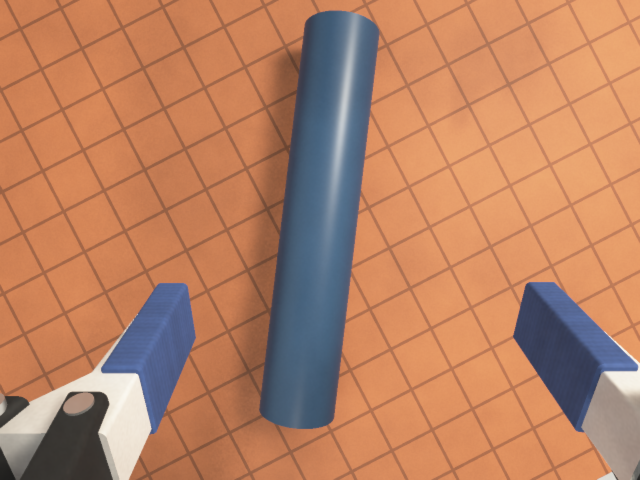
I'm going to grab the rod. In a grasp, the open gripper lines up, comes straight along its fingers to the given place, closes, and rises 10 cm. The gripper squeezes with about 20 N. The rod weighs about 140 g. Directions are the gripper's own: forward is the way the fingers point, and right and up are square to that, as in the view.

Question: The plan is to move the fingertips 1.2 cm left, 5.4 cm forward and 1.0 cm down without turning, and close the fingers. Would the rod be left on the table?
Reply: Yes.

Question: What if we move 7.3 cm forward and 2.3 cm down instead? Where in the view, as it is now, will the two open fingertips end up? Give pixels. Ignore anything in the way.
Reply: (243, 260) and (437, 260)

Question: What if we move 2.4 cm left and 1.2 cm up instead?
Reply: (93, 273) and (435, 272)

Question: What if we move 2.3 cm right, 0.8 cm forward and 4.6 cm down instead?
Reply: (285, 412) and (547, 411)
